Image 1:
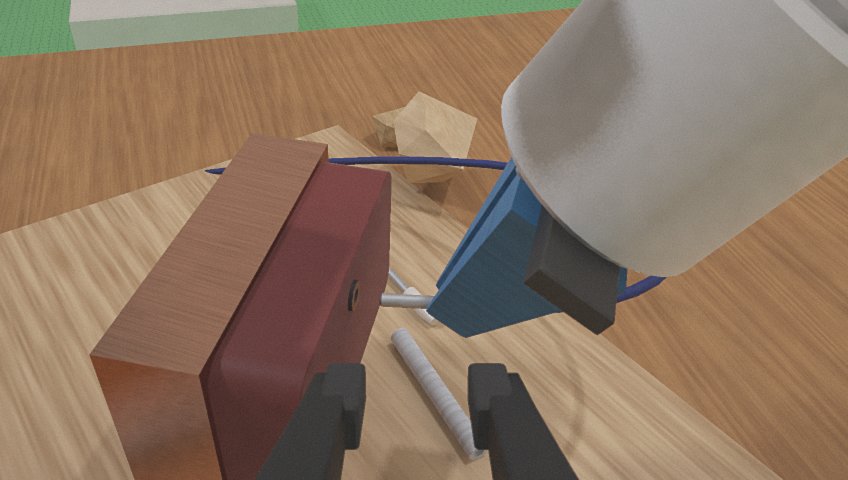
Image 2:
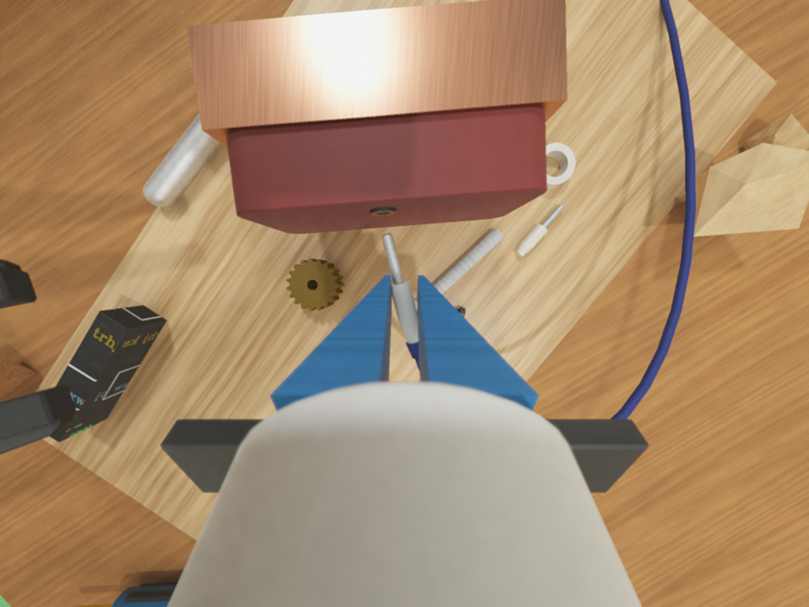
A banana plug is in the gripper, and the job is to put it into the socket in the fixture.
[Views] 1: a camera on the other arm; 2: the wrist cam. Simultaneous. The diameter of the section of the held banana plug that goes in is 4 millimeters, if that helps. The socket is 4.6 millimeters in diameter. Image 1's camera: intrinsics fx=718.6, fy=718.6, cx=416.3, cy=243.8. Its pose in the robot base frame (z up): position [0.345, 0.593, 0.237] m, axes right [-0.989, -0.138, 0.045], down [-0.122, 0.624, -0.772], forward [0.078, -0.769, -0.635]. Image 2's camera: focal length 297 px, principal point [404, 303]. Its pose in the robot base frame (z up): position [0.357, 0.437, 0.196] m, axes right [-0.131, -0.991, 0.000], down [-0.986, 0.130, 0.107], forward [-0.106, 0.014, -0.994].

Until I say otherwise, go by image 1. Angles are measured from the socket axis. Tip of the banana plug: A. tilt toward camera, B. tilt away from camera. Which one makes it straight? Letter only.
B
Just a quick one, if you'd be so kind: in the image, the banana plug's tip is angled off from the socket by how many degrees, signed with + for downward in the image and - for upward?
+7°
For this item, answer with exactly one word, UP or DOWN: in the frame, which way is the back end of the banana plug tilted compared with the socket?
UP
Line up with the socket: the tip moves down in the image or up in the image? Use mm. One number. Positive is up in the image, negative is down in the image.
0
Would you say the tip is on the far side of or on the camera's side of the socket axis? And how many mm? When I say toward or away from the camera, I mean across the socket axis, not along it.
far side, 1 mm
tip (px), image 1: [379, 299]
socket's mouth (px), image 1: [355, 295]
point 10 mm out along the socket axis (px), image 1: [388, 301]
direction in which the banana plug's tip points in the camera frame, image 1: [-1.00, -0.05, -0.02]
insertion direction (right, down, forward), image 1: [-0.98, -0.16, 0.12]
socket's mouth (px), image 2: [383, 213]
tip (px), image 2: [386, 234]
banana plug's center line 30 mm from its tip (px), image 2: [407, 315]
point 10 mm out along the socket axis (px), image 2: [385, 242]
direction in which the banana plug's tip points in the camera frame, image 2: [-0.25, -0.96, -0.12]
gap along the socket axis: 7 mm
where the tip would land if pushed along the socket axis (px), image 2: [384, 213]
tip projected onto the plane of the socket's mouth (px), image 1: [356, 295]
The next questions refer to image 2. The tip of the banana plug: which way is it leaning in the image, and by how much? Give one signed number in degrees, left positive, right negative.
10°
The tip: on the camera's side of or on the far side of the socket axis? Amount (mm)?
0 mm
